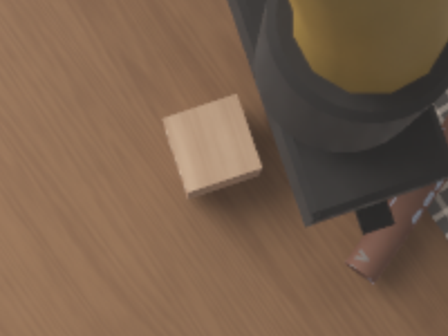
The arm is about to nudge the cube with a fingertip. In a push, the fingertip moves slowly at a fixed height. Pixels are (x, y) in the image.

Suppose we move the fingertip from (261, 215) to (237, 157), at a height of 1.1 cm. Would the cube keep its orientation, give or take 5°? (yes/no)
no

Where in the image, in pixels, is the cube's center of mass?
(211, 148)

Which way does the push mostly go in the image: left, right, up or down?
up
